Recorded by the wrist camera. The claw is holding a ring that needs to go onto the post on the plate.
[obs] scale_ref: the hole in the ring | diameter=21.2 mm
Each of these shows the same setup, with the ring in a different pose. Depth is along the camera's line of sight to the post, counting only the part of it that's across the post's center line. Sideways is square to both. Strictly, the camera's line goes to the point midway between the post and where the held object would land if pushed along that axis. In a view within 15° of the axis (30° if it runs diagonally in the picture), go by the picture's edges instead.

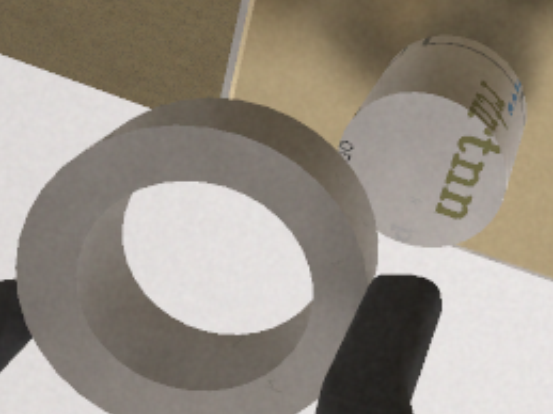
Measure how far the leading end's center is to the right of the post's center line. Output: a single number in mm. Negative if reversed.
-14
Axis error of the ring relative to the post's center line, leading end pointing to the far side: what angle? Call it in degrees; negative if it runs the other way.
14
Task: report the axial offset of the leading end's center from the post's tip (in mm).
18

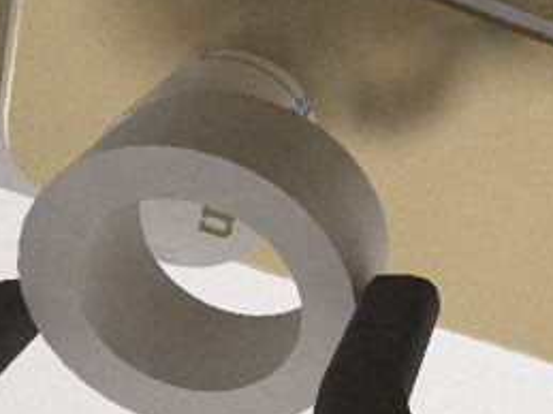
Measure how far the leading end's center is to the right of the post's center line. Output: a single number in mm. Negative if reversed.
11
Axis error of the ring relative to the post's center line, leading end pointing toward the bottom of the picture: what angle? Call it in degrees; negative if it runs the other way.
-1
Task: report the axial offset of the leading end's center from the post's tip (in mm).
12

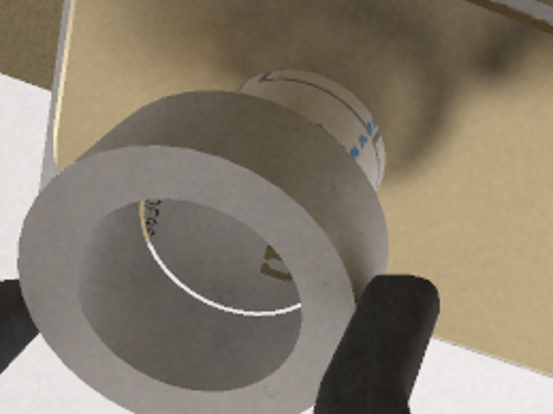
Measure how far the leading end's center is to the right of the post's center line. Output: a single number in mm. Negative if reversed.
0
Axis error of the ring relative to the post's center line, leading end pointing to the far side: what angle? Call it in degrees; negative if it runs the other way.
0
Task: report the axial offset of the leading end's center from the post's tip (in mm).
0

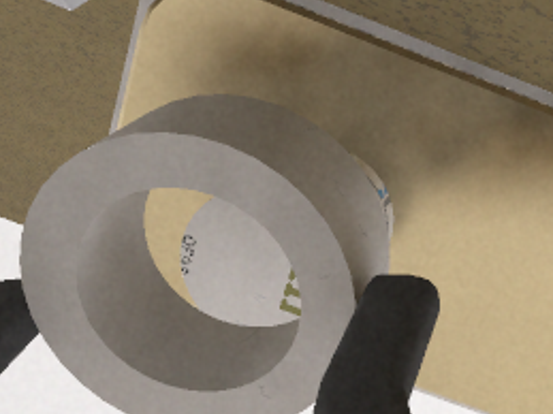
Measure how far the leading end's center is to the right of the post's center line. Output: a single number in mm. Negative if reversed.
3
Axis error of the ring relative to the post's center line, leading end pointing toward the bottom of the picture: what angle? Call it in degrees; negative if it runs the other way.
-3
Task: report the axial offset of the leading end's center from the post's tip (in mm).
13

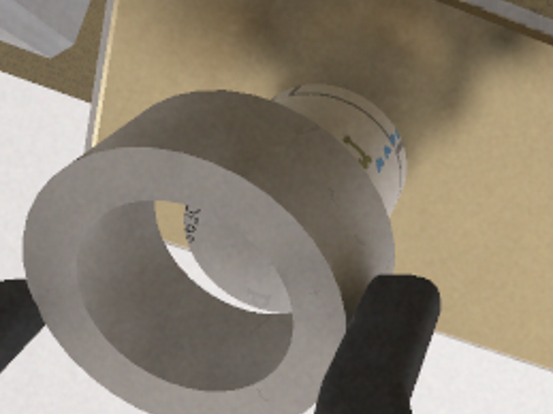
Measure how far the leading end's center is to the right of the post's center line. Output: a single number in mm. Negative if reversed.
-3
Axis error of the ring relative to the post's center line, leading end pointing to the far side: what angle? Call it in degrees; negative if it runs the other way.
-5
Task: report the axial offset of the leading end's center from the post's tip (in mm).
6

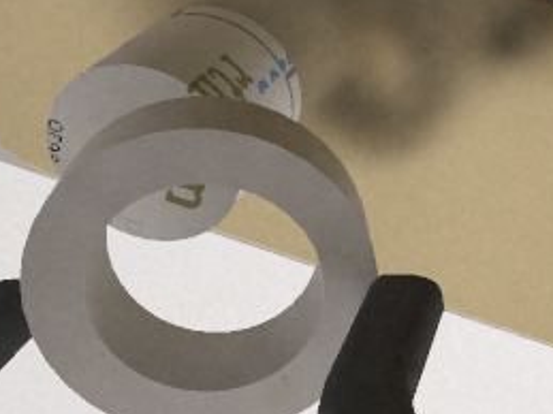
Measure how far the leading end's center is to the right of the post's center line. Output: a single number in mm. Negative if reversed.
11
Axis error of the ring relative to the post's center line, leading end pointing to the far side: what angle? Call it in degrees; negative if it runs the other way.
18
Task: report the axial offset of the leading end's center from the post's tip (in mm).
5

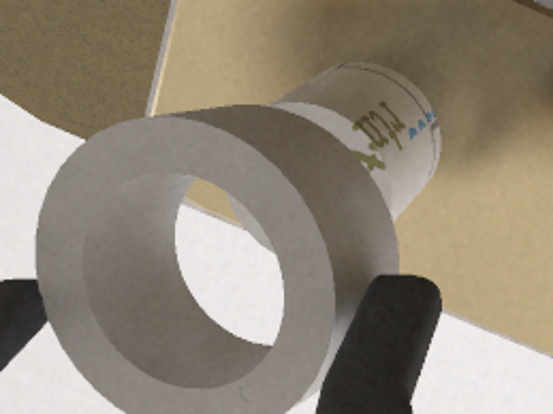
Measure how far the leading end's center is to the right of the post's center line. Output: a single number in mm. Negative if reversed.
0
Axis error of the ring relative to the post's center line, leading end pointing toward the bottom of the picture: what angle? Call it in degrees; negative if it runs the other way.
9
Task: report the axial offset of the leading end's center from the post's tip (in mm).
15

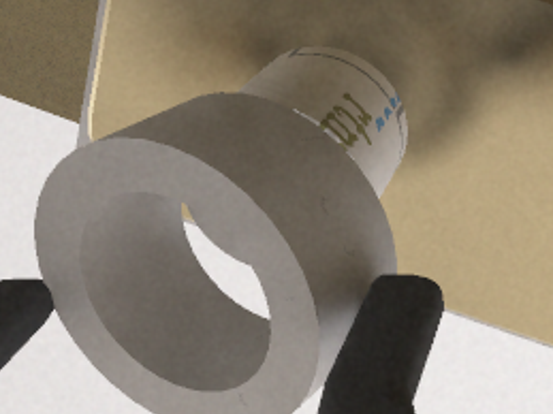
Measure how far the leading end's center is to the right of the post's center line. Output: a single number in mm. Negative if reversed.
2
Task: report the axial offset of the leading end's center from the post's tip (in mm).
7
